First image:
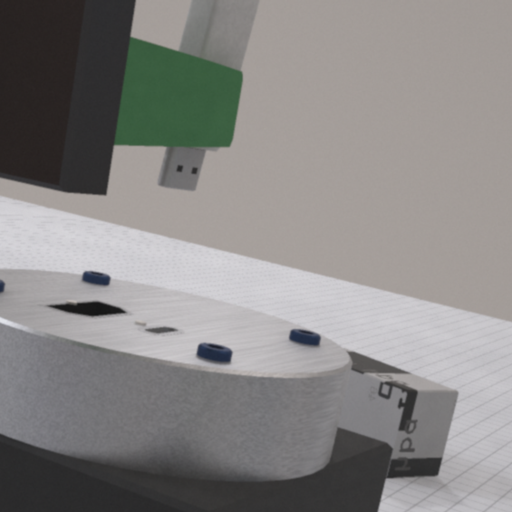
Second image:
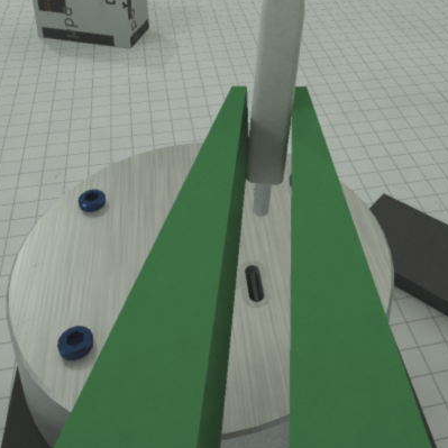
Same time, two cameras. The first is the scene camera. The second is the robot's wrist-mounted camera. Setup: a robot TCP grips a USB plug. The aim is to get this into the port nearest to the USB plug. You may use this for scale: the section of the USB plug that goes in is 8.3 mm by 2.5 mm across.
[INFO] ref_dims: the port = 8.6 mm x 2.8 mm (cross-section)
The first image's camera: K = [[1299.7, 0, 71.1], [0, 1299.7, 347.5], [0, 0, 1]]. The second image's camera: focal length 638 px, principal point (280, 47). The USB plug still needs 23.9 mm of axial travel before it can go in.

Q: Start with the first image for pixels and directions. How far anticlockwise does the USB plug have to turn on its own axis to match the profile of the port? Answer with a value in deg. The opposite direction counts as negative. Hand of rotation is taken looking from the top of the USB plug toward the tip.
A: 11

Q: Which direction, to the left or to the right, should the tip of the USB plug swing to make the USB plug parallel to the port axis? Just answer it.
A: right

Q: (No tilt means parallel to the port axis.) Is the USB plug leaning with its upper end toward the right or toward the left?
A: Its upper end is leaning toward the right.

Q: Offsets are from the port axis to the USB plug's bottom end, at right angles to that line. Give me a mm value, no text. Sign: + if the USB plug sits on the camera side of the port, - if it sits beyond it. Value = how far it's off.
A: 4.3

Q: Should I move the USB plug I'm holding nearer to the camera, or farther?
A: I should move it farther.

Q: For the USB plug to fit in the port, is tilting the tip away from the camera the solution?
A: No

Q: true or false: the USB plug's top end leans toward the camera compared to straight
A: true

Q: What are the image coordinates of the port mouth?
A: (161, 330)

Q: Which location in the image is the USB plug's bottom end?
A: (176, 188)

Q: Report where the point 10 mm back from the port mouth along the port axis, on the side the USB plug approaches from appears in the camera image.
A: (173, 271)

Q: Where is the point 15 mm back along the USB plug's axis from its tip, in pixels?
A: (200, 95)

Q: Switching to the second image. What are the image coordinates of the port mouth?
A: (254, 283)

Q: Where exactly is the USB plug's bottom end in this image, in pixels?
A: (261, 199)

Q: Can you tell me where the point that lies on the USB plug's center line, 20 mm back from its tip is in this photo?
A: (273, 91)

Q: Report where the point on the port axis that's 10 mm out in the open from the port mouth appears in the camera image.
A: (255, 242)

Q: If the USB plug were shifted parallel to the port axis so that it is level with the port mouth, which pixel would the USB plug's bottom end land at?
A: (259, 304)

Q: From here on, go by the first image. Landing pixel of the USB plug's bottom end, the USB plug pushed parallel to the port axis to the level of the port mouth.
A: (147, 332)

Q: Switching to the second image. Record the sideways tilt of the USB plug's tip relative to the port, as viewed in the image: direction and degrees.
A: Left, 4°

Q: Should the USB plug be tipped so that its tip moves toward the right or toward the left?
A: Its tip should move toward the right.
